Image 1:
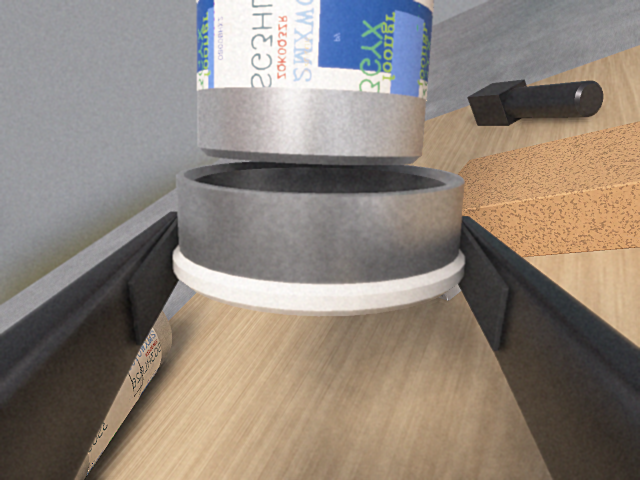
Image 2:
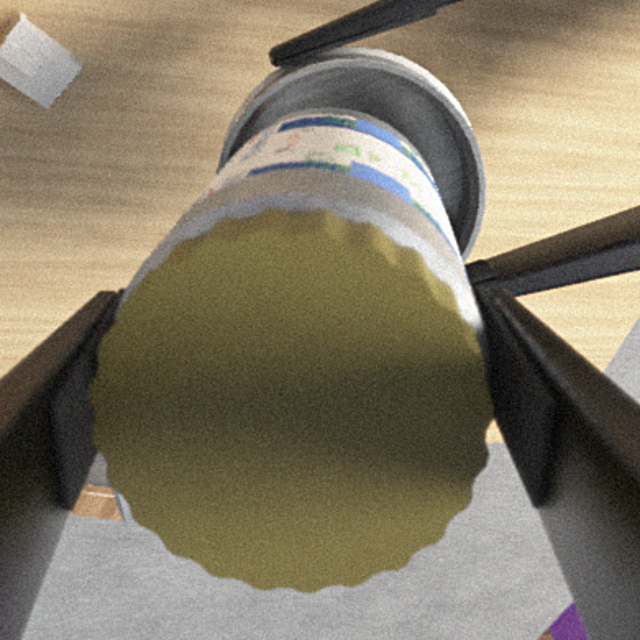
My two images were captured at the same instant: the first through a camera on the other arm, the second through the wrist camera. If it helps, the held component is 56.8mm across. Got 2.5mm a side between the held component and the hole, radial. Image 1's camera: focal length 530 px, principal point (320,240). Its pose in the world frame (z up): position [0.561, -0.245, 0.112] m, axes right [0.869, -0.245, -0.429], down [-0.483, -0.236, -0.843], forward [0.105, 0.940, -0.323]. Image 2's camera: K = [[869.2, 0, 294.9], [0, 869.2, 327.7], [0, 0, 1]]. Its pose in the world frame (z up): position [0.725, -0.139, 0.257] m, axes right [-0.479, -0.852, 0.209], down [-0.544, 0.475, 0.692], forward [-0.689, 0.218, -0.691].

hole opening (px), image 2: (350,200)
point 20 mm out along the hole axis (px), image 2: (352,220)
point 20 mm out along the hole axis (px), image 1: (321,89)
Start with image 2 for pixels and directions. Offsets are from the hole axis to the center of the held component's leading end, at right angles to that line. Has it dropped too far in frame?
Yes
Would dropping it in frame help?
No
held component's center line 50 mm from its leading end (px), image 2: (315,280)
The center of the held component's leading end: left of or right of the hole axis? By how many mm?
left, 6 mm
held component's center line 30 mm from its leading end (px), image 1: (314,35)
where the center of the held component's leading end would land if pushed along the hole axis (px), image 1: (310,169)
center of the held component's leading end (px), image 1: (310,158)
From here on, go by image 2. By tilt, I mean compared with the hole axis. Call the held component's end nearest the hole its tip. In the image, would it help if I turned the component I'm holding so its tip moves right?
No
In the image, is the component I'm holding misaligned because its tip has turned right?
Yes
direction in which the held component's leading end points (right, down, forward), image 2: [0.08, -0.36, 0.93]
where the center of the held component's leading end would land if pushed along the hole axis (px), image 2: (327,217)
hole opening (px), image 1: (320,172)
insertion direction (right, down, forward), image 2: [0.03, -0.37, 0.93]
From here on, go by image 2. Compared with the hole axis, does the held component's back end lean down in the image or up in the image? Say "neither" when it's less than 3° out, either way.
neither
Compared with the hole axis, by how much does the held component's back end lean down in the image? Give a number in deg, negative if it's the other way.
-0.5
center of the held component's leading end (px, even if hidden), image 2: (327,220)
